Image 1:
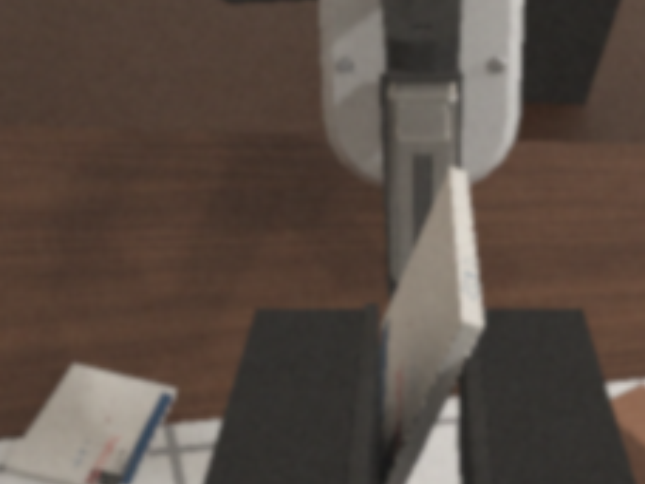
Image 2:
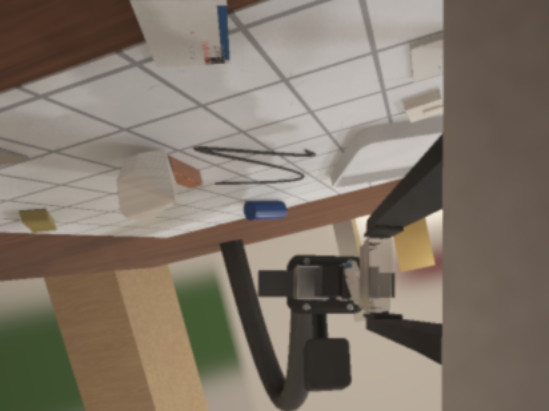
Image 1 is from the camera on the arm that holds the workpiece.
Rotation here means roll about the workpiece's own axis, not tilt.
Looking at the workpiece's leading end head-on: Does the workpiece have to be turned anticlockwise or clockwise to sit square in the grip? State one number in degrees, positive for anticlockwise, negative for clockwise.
-21
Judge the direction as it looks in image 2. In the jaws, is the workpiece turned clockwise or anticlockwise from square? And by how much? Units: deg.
anticlockwise, 21°
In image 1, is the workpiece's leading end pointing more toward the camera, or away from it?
away
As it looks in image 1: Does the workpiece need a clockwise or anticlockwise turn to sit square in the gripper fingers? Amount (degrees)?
anticlockwise, 21°
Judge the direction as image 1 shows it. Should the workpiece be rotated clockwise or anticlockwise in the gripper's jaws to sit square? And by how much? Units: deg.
anticlockwise, 21°
